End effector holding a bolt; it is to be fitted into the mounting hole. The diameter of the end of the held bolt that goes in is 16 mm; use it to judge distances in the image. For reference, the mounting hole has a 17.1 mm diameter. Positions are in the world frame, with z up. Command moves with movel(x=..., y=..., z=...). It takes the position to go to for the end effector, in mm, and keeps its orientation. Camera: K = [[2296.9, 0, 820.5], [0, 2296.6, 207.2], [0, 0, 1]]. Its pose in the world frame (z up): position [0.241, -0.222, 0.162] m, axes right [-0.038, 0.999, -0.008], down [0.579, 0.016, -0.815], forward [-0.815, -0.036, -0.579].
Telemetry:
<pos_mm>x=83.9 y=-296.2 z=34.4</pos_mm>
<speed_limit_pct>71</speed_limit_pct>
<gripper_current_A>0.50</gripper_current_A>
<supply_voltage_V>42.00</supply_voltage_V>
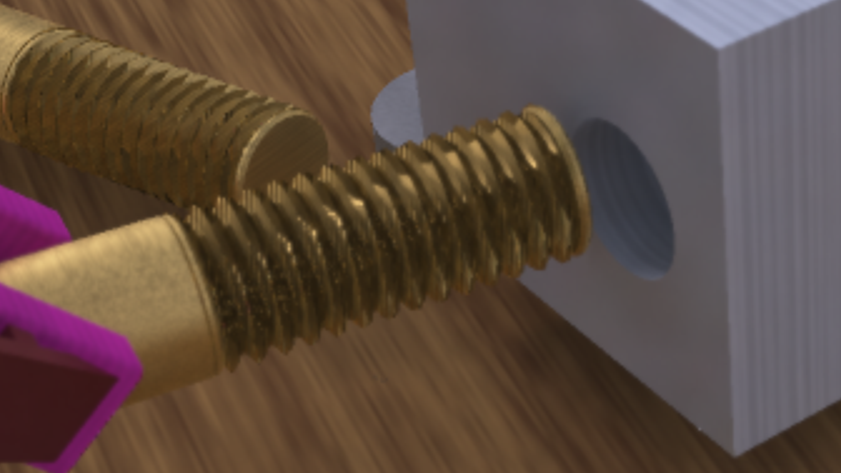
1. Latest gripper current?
0.50 A

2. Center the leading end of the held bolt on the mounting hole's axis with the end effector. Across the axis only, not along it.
movel(x=87.9, y=-292.6, z=33.3)
